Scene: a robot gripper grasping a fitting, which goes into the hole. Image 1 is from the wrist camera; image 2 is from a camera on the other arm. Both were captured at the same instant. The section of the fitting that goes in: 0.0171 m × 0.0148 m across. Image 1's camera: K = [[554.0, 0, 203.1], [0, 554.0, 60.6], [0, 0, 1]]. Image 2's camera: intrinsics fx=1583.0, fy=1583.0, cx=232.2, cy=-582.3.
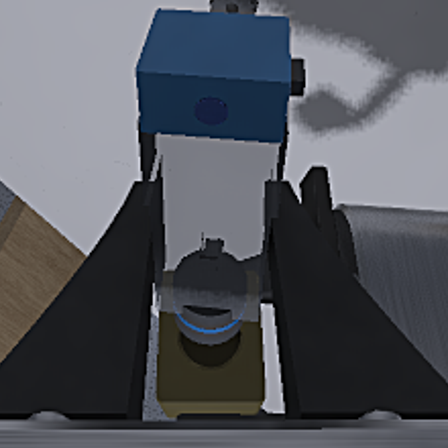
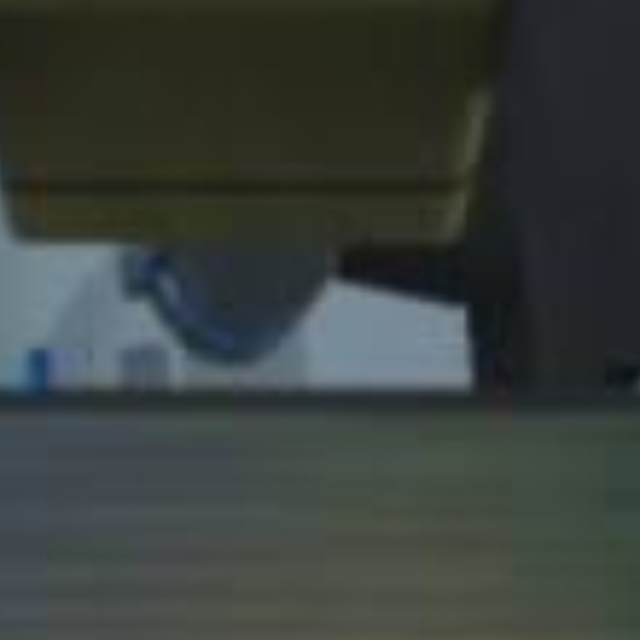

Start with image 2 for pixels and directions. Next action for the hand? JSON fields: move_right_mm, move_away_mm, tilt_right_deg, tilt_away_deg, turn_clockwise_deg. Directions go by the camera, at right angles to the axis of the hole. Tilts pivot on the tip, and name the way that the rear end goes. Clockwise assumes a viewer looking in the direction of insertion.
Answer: {"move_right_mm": -2.4, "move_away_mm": -0.2, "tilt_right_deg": 17, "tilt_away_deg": 2, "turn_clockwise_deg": -6}
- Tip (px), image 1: [209, 311]
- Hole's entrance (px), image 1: [210, 332]
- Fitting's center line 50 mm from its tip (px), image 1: [214, 131]
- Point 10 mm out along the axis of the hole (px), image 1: [210, 322]
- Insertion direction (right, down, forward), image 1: [0.01, 0.61, 0.79]
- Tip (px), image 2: [260, 226]
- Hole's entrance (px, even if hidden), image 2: [232, 59]
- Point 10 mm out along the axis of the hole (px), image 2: [232, 121]
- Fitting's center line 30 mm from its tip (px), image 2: [168, 355]
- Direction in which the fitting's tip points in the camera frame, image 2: [0.29, -0.73, -0.61]
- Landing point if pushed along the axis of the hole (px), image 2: [264, 57]
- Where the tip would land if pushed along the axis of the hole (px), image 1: [209, 342]
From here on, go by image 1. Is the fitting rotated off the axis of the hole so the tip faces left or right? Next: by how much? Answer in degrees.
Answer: Left, 1 deg
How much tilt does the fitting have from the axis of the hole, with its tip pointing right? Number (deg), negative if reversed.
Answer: -1
